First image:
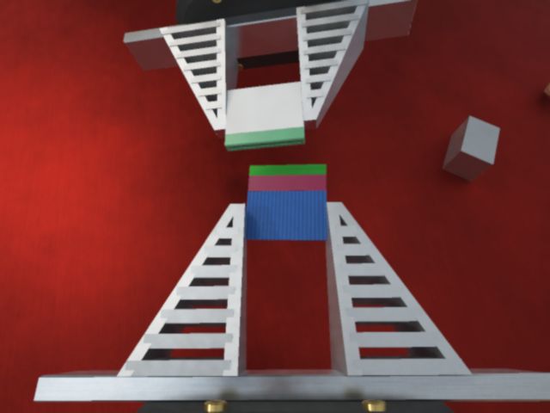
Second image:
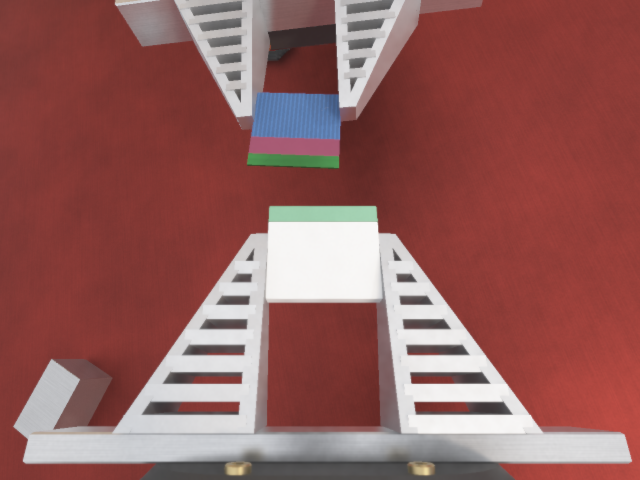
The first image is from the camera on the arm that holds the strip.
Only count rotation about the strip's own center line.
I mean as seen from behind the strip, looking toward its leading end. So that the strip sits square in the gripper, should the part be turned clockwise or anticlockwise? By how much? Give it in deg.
Clockwise, 6 degrees
